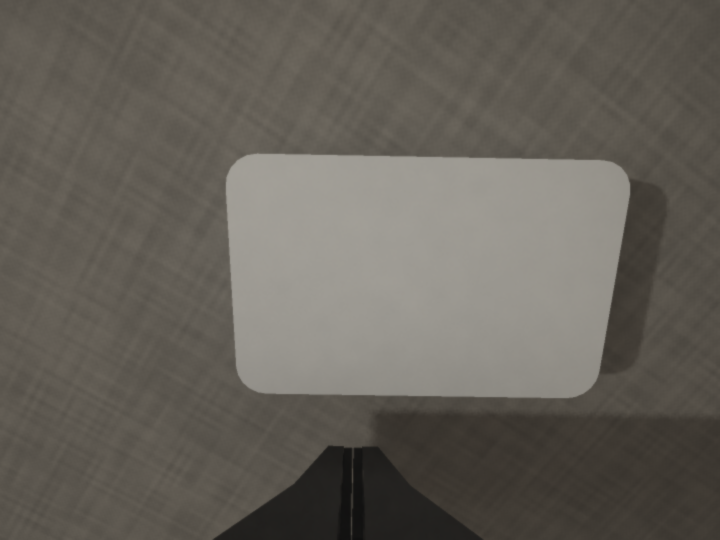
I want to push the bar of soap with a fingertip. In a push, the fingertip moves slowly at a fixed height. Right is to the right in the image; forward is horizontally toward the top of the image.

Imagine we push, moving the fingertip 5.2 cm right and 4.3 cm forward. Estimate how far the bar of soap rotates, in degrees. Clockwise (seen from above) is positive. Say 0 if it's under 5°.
-28

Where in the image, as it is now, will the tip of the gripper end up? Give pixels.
[577, 307]

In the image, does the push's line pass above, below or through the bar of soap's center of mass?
Below it

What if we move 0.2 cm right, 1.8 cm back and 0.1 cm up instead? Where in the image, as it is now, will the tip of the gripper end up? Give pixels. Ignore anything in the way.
[361, 529]
